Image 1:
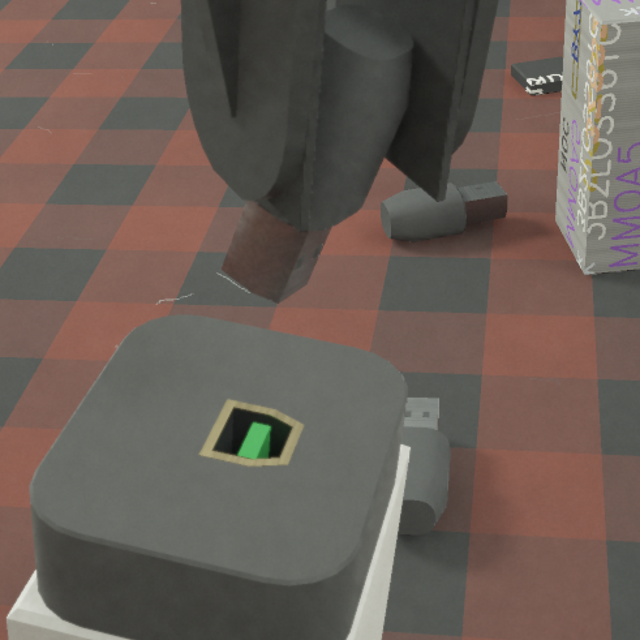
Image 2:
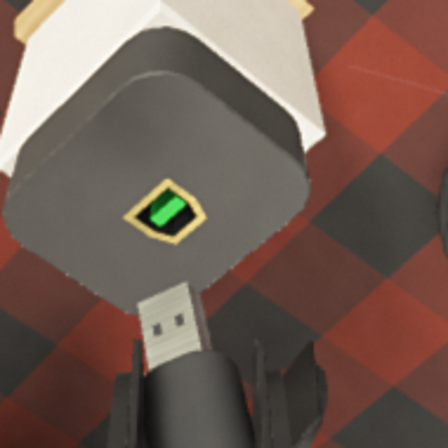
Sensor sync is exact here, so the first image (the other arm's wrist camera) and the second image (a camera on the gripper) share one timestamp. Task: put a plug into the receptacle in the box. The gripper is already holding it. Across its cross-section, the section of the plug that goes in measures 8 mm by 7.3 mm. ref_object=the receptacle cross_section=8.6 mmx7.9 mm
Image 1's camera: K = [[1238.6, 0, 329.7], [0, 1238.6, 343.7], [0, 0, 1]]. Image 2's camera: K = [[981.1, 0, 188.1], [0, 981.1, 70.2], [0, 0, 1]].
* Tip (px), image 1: (266, 276)
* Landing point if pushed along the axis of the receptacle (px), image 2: (175, 208)
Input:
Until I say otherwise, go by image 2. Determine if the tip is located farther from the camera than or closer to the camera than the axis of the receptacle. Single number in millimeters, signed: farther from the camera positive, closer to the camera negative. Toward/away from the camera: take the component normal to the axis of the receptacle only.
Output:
-1
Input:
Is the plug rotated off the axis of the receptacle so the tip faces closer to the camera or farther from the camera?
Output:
Closer
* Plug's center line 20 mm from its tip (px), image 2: (199, 430)
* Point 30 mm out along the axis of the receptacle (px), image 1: (266, 218)
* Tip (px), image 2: (173, 302)
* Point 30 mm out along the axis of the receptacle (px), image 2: (164, 352)
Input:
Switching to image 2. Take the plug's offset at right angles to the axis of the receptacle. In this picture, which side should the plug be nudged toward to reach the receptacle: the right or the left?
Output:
It should be nudged toward the left.
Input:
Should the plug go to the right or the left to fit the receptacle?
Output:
It should go to the left.
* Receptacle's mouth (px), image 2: (168, 214)
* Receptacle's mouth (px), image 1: (254, 435)
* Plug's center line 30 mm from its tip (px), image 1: (361, 44)
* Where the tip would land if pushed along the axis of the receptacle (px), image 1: (258, 426)
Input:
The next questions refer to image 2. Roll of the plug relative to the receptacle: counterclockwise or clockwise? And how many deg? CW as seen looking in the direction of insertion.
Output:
Clockwise, 19.8°
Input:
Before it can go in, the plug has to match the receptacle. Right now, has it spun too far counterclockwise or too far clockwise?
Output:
clockwise
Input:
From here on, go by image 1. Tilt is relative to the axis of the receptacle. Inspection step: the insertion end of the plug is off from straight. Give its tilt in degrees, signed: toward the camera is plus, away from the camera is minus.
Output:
-5.8°
